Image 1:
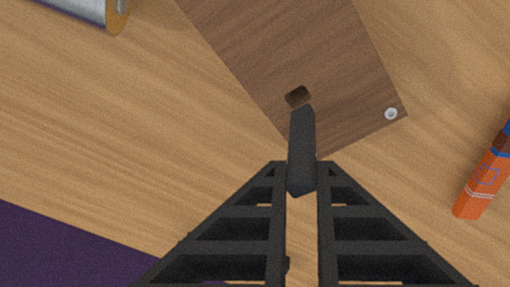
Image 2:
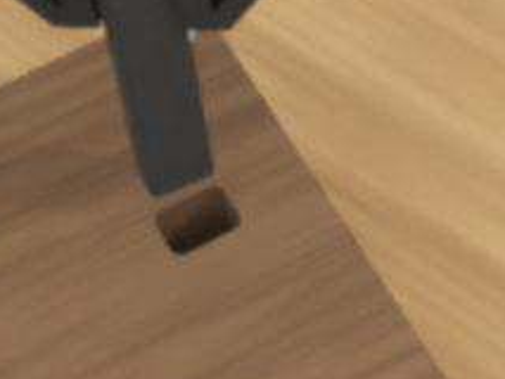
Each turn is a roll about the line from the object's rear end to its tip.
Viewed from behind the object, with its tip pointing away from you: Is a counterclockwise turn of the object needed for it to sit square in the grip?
No
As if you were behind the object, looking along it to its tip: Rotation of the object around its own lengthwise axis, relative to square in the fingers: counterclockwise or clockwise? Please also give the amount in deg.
29 degrees counterclockwise
